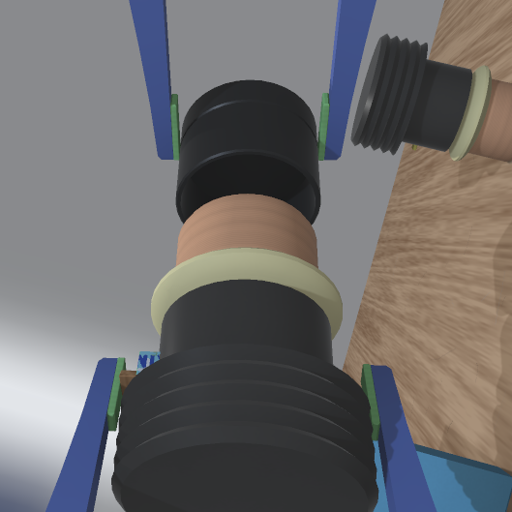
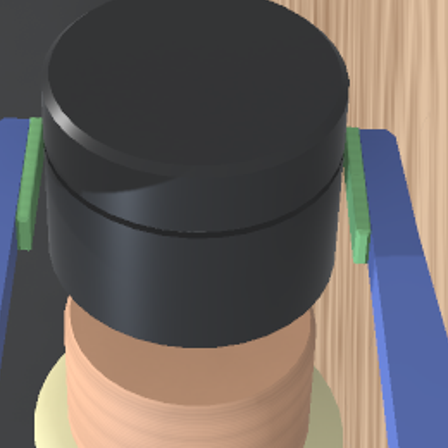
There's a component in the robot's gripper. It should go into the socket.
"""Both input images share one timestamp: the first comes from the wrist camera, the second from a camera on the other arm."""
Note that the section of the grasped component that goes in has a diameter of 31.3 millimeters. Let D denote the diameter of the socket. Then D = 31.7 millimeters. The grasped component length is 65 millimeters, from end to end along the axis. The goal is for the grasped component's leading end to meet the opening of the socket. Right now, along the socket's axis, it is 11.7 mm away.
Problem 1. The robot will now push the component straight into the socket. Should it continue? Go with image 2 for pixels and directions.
Yes. It's lined up and straight, so slide it straight in.
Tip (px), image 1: (246, 241)
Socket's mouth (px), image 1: (247, 205)
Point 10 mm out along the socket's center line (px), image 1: (246, 235)
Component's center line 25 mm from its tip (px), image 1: (245, 328)
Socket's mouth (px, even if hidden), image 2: (190, 242)
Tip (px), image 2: (189, 311)
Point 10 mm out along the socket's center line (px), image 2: (189, 301)
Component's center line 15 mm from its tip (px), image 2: (187, 392)
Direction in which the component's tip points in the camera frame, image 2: [-0.05, -0.83, -0.55]
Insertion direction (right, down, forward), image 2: [-0.05, -0.83, -0.55]
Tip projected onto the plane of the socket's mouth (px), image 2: (190, 242)
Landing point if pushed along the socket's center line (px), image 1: (247, 205)
